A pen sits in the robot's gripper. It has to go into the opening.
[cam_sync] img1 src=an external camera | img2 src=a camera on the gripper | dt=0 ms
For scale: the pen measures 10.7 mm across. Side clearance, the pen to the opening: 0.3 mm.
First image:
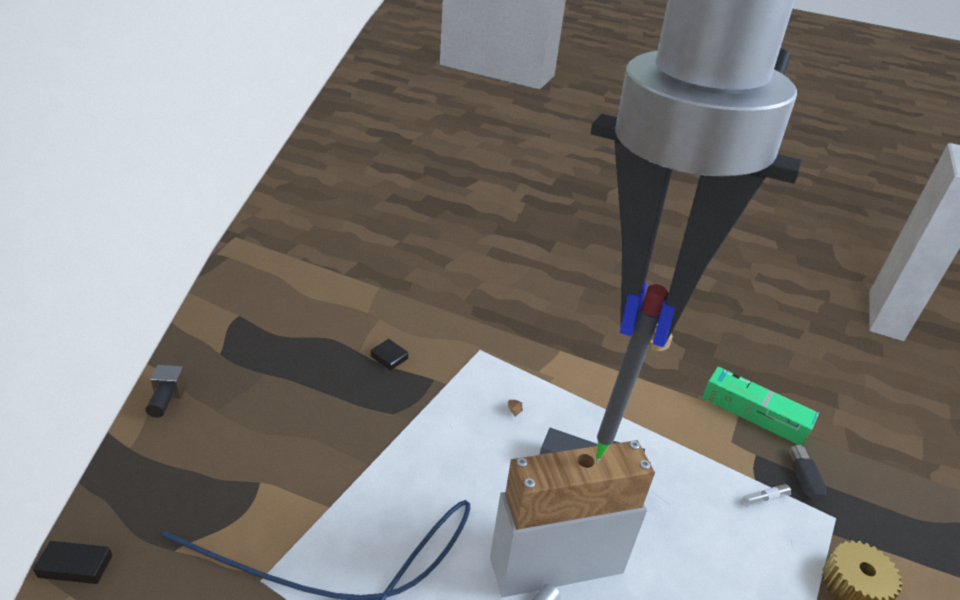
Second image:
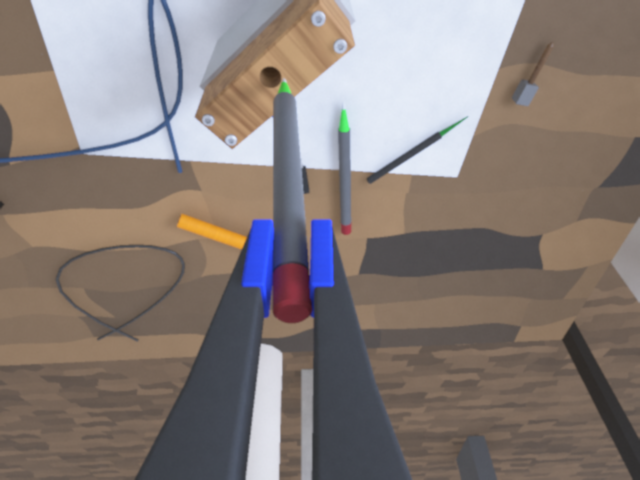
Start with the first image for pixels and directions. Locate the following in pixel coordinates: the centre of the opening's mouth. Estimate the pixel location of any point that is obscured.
[585, 460]

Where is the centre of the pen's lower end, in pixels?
[596, 463]

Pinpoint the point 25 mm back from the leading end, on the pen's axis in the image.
[605, 438]

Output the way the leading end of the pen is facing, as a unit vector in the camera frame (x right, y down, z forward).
[-0.11, 0.76, 0.64]

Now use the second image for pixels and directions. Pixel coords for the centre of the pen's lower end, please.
[283, 79]

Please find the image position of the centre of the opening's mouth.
[270, 77]

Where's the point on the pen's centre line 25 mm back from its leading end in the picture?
[284, 102]

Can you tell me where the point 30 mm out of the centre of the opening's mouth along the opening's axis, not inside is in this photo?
[267, 105]

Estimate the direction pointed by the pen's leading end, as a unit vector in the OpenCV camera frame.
[-0.08, -0.70, 0.71]

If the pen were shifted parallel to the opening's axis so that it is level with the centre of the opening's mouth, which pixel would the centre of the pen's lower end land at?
[284, 77]

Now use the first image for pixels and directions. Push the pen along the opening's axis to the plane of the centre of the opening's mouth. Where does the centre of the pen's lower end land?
[595, 465]

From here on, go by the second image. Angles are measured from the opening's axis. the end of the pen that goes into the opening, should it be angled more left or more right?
right

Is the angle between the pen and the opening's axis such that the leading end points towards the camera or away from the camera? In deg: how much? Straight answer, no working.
0°
